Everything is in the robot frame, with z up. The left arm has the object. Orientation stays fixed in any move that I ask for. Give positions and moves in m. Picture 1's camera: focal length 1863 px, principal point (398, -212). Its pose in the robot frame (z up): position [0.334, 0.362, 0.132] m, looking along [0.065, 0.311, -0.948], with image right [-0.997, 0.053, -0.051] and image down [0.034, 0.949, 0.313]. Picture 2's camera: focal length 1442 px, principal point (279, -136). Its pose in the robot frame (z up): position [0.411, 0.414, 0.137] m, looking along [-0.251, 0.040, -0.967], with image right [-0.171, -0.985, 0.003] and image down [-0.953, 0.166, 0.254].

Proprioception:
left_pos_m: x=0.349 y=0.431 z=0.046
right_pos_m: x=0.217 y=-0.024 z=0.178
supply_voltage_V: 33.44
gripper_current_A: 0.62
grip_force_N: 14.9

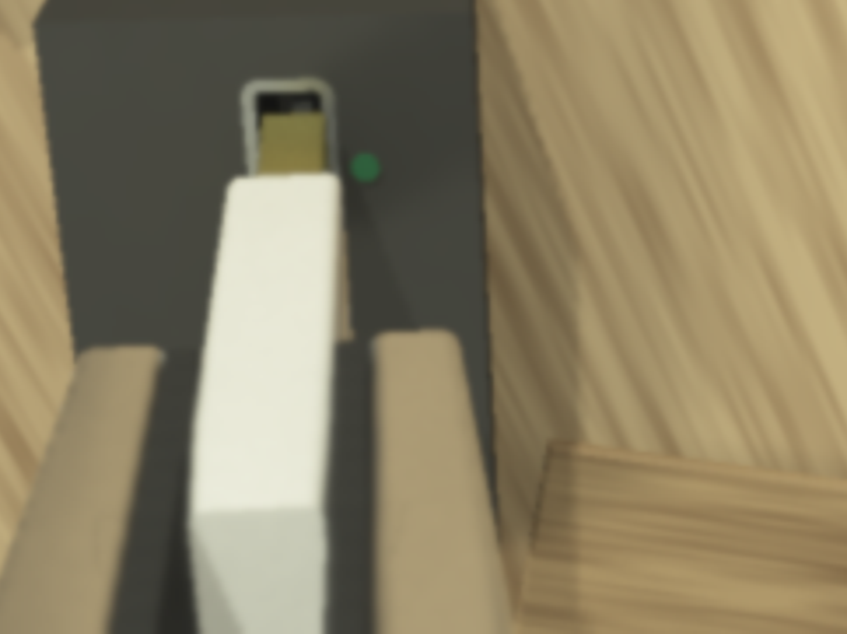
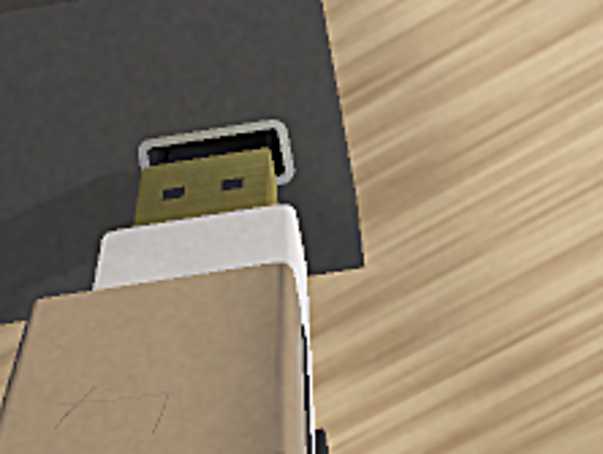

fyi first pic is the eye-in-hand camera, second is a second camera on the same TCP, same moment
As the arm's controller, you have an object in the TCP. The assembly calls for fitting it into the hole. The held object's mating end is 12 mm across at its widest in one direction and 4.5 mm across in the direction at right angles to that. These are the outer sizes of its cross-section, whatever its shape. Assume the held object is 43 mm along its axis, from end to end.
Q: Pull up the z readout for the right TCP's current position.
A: 0.178
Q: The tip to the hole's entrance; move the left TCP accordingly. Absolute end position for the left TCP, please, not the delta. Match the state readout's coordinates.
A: x=0.350 y=0.430 z=0.044
